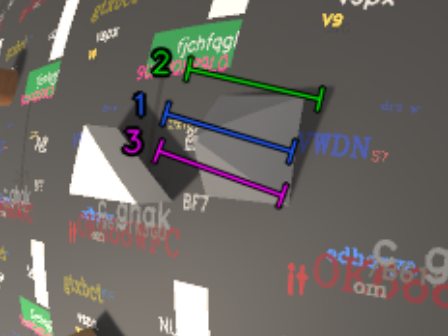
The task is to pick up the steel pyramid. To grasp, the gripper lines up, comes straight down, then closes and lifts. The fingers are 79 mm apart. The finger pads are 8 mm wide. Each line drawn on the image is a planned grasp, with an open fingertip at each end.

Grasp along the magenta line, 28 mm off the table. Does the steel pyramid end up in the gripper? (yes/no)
no
